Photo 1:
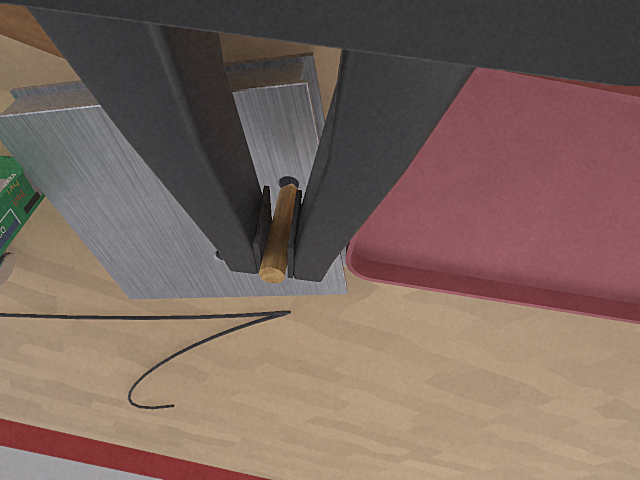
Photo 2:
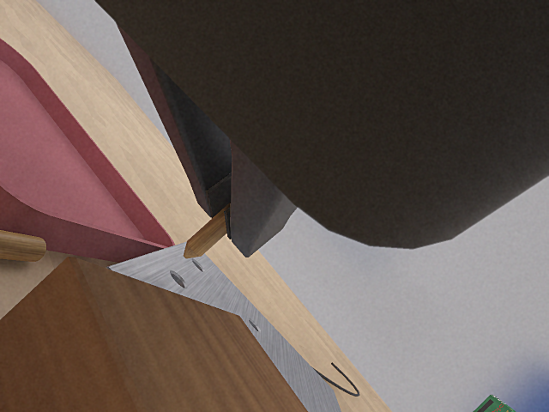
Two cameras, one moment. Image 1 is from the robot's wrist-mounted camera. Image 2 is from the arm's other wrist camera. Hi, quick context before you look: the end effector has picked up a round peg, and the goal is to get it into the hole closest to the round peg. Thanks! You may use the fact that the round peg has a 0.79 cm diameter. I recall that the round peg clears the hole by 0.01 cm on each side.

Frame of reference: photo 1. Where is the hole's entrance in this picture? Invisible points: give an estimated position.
(288, 185)
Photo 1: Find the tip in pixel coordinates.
(291, 185)
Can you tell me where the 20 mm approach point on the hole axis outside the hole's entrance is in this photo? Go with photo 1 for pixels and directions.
(281, 221)
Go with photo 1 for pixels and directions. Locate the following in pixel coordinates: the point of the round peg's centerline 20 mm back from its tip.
(283, 224)
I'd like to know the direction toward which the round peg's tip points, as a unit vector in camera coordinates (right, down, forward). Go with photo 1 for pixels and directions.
[0.10, -0.74, 0.66]
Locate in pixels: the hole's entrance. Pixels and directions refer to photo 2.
(178, 279)
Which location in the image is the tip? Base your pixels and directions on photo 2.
(184, 257)
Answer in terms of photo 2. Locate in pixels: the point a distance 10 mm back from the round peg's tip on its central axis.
(204, 239)
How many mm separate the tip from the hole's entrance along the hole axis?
9.6 mm
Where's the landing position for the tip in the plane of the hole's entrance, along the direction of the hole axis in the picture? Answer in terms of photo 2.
(165, 274)
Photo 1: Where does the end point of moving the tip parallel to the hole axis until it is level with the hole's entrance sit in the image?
(295, 168)
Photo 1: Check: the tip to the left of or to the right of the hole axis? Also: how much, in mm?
1.2 mm right
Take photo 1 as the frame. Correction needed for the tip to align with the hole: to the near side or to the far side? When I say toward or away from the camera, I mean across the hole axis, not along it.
far side
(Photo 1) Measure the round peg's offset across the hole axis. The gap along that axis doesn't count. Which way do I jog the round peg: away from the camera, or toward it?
away
